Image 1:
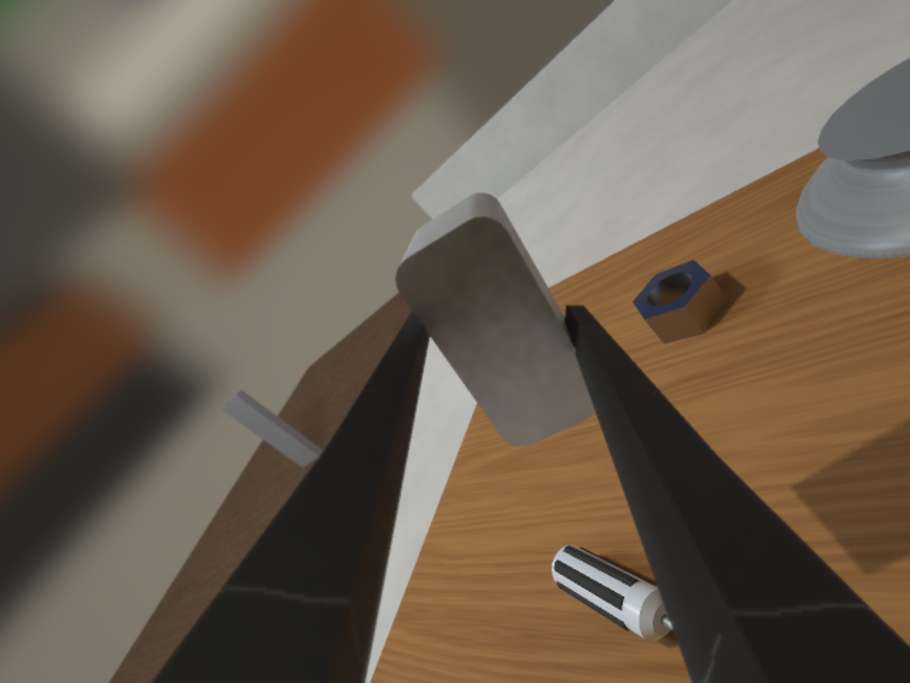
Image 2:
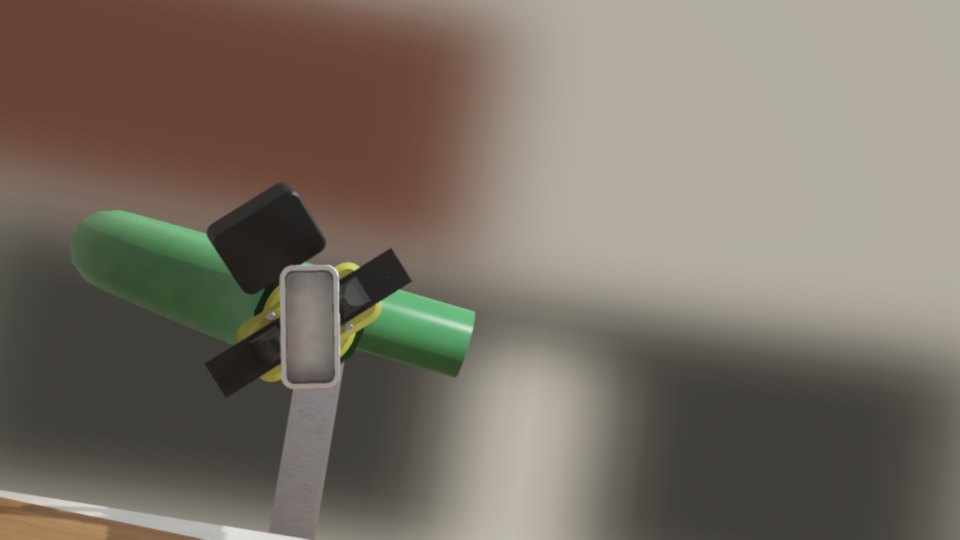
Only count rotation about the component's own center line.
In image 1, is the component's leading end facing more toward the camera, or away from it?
Away

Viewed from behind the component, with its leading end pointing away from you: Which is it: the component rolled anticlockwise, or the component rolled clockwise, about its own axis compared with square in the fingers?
Anticlockwise

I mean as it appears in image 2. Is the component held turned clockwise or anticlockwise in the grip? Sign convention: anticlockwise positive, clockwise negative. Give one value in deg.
-31
